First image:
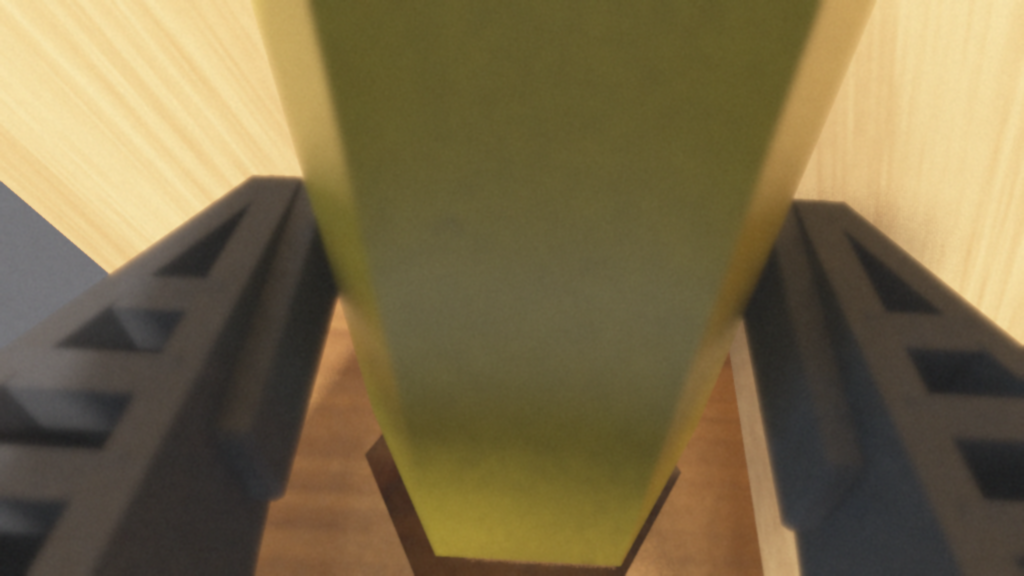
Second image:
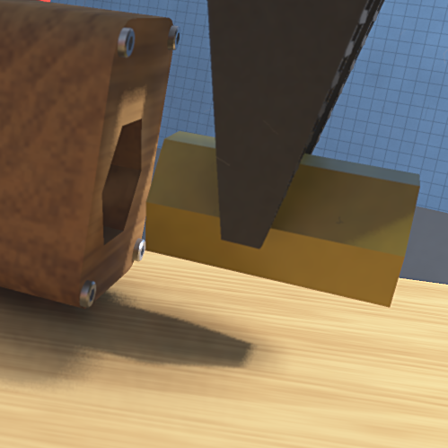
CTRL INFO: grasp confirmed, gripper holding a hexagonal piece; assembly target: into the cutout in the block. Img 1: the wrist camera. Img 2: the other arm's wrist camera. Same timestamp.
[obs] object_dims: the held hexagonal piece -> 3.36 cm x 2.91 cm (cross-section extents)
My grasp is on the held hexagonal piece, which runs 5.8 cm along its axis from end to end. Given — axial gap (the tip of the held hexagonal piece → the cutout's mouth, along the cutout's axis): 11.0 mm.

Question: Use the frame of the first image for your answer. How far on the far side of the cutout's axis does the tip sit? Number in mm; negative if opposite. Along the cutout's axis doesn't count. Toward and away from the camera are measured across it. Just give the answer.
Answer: 0.0
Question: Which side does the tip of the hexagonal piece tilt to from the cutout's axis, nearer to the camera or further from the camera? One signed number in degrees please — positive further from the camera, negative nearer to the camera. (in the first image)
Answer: 0
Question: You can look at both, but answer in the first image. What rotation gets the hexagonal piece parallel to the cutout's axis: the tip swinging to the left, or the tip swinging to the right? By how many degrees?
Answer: 0°
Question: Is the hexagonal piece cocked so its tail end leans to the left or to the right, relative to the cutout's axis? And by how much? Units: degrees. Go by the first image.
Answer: 0°
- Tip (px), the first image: (533, 418)
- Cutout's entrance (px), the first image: (522, 463)
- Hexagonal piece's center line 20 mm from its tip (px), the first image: (539, 300)
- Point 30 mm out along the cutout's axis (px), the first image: (529, 306)
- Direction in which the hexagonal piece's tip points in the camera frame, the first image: [0.00, 0.62, 0.78]
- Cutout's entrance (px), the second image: (123, 181)
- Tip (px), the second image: (162, 189)
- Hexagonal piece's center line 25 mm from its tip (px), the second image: (260, 210)
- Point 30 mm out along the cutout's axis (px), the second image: (237, 204)
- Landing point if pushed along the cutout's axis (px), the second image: (121, 181)
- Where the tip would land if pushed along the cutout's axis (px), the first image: (530, 464)
